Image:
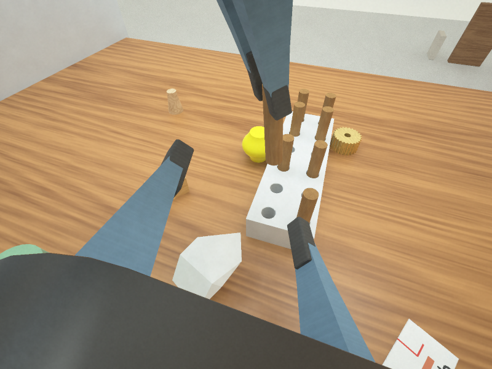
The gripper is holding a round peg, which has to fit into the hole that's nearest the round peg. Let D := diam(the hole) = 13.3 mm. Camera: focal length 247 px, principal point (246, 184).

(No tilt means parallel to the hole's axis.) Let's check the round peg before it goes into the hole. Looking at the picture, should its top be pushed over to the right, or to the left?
Right

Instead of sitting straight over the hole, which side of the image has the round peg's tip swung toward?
Right

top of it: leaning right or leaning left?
left
